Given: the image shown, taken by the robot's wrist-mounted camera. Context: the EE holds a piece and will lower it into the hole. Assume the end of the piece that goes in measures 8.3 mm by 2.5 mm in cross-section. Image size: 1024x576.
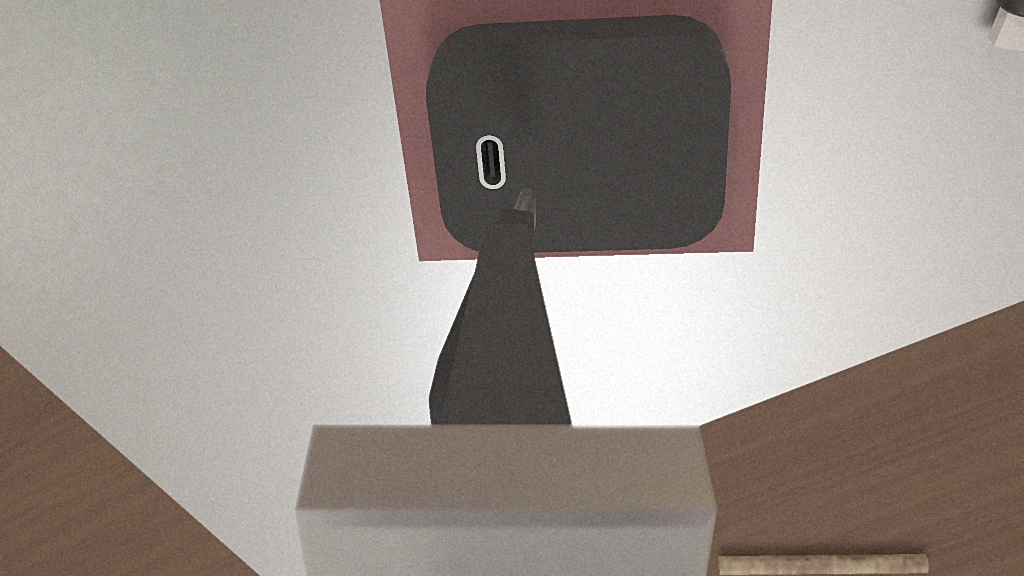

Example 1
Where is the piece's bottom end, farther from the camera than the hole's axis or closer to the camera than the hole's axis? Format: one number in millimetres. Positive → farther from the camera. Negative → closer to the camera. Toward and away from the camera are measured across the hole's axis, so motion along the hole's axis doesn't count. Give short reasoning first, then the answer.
Tip at (528, 207), hole at (491, 162)
Gap along the axis ≈ 10.8 mm
Pushed straight in, it lands at (531, 173)
Its miss has a component of 6.5 px farther from the camera
Scale that way ≈ 5.17 px/mm
Offset = 6.5 / 5.17 = 1.3 mm
Answer: 1.3

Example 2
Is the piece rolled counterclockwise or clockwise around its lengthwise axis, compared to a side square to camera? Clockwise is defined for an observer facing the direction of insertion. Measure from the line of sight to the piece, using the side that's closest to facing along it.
Counterclockwise

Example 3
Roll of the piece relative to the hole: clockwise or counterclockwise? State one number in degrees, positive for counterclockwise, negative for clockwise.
-4

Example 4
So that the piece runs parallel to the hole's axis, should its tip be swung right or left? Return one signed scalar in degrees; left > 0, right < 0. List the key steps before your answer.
Tip at (528, 207)
10 mm back along its center line: (513, 246)
If it were straight, that would be at (525, 243)
The difference has a component of 12.1 px left
At about 6.54 px/mm, that's 12.1 / 6.54 = 1.9 mm
Its tail end leans asin(1.9 / 10) = 11° that way, so its tip points right
Answer: 11

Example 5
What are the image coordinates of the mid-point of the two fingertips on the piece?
(506, 293)

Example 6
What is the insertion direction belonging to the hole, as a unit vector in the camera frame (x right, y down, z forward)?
[0.05, -0.60, 0.80]

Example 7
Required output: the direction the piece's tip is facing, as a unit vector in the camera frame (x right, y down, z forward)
[0.24, -0.65, 0.72]

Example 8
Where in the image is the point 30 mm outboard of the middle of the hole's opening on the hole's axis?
(477, 267)

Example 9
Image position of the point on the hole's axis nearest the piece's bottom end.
(486, 196)
